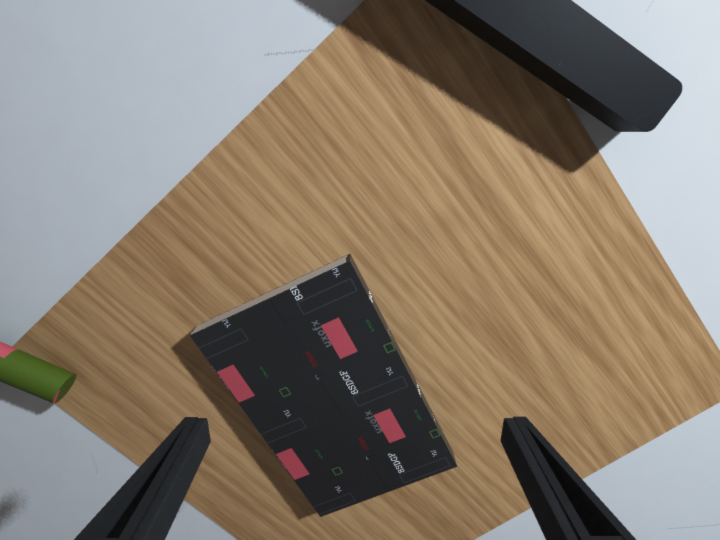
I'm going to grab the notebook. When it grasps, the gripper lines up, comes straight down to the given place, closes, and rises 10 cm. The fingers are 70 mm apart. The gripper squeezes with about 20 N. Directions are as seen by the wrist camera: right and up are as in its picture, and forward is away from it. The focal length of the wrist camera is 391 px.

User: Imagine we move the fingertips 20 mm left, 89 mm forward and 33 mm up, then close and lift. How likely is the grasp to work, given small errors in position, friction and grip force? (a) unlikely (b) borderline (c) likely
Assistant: a

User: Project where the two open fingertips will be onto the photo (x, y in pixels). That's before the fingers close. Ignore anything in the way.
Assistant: (240, 279) and (390, 280)

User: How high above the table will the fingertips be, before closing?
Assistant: 7 mm
